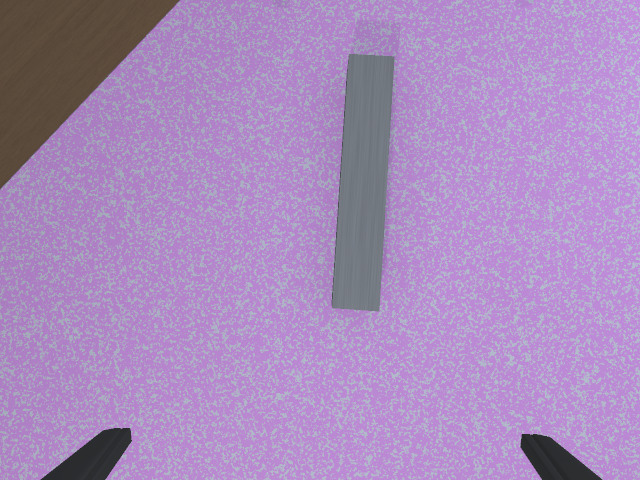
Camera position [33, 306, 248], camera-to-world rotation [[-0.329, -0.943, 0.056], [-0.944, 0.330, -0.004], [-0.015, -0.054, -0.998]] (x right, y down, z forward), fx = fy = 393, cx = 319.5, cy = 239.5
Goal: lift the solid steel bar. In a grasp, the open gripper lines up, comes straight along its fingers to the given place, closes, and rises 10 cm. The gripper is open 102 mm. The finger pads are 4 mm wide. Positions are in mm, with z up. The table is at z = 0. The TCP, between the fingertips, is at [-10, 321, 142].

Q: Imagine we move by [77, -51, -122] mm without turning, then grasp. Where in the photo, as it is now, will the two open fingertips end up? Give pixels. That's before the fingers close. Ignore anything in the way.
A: [277, 186] and [452, 187]

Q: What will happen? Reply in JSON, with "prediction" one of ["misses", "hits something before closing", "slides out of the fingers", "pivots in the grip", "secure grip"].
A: {"prediction": "secure grip"}

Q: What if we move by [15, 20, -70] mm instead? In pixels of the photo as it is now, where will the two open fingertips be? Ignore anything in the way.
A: [157, 347] and [387, 349]

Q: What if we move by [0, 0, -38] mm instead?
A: [183, 387] and [467, 391]
